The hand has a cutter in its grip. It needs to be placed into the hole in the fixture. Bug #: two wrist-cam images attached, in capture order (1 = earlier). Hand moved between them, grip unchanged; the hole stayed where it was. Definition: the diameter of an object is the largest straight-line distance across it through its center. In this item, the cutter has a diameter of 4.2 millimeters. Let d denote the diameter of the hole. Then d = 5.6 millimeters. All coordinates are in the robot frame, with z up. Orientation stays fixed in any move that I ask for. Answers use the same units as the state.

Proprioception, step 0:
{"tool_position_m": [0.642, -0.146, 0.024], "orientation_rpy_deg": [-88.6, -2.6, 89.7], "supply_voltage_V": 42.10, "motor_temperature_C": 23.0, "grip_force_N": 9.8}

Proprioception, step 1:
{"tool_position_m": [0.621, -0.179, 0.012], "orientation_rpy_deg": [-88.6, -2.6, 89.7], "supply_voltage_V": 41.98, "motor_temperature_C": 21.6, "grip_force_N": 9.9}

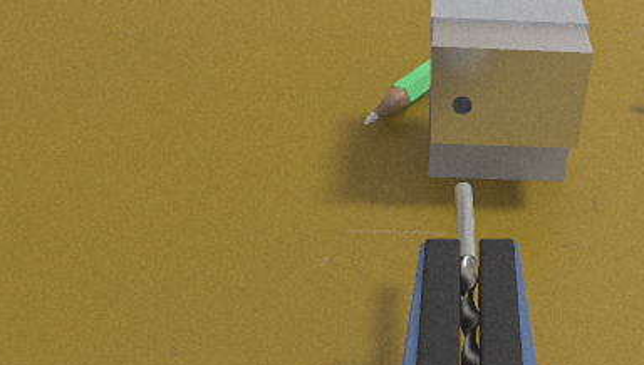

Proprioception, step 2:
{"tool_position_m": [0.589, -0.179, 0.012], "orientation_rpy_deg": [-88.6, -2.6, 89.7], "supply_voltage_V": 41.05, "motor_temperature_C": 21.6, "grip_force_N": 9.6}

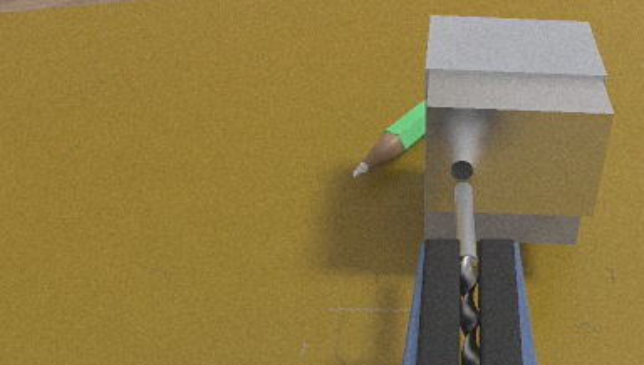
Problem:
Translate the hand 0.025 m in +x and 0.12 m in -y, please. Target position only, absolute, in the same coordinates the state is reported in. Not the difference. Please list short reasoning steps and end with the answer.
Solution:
Now at [0.589, -0.179, 0.012]
Move by [0.025, -0.120, 0.000]
x: 0.589 + 0.025 = 0.614
y: -0.179 - 0.120 = -0.299
z: 0.012 + 0.000 = 0.012
So: [0.614, -0.299, 0.012]
